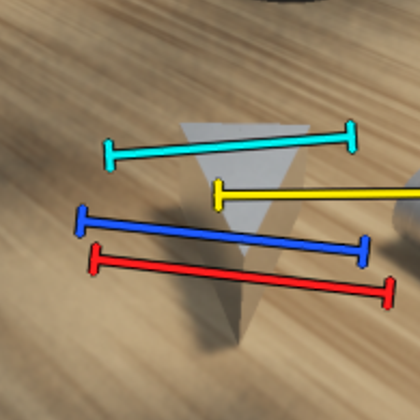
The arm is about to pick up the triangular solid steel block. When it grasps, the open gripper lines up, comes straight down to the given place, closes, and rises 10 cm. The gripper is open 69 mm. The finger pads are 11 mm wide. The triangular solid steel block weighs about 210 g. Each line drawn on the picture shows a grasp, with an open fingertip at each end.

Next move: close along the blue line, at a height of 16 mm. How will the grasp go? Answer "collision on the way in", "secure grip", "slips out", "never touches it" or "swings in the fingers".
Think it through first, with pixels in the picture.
Open fingertips: (81, 221) and (363, 251)
Way in: clear.
The fingers overlap it by 10 mm from their tips.
Width at the pads: 15 mm
Once gripped, the pads press on it about 15° from head-on.
Weight: about 210 g
Center of mass: (242, 206), 18 mm horizontally from the middle of where it's gripped
The pads can hold that.
Answer: secure grip
